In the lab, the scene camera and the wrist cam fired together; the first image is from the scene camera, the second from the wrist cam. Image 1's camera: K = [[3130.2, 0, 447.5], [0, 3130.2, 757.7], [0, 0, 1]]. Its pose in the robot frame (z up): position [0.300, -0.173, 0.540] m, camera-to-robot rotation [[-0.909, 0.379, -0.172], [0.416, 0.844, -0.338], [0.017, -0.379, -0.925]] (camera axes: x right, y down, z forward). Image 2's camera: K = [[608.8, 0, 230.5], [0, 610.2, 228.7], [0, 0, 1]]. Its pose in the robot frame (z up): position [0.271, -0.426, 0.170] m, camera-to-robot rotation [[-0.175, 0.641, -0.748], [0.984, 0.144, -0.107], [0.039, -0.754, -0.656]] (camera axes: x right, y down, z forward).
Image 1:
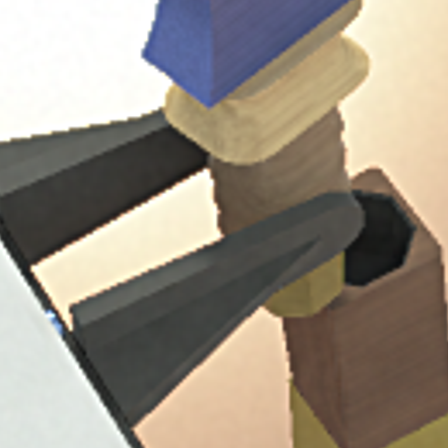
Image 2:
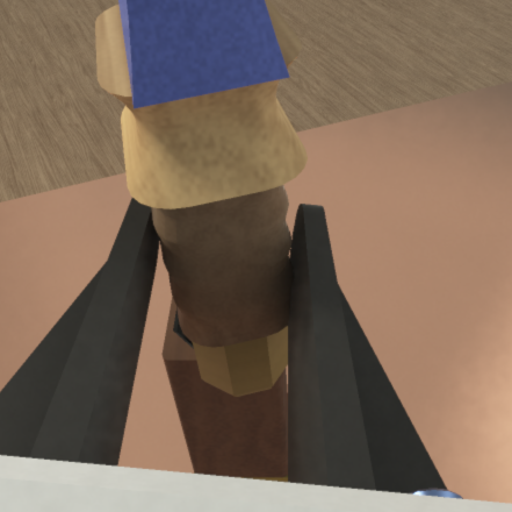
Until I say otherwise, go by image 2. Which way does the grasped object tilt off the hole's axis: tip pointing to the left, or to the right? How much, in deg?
Right, 1 degree

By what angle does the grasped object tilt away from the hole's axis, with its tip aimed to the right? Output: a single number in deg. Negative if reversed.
1

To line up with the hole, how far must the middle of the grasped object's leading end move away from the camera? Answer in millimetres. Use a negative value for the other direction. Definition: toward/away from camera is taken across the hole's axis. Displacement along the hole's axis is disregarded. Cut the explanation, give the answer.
15.0

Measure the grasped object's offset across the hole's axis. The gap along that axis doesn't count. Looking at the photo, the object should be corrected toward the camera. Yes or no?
No

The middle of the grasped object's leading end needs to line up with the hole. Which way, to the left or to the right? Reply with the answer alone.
Left

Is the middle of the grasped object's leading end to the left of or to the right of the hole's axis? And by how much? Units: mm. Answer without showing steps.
Right, 2.6 mm

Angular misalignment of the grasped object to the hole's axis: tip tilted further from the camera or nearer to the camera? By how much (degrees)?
Nearer, 2 degrees

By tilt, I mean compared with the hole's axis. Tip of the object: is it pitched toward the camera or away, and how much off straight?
Toward, 2°
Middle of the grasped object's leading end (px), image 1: (294, 281)
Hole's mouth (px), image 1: (353, 237)
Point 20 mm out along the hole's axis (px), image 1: (344, 161)
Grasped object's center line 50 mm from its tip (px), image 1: (265, 75)
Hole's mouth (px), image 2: (224, 313)
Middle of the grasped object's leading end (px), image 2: (244, 359)
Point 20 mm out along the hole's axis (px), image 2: (212, 241)
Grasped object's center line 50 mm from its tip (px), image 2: (204, 120)
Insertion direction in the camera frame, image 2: [0.10, 0.76, 0.65]
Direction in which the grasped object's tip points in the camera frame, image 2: [0.12, 0.77, 0.63]
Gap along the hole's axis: 3.5 mm
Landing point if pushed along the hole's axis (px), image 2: (246, 371)
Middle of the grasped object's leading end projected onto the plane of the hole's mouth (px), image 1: (296, 294)

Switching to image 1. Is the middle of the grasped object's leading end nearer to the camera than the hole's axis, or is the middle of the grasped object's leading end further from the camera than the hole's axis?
Nearer
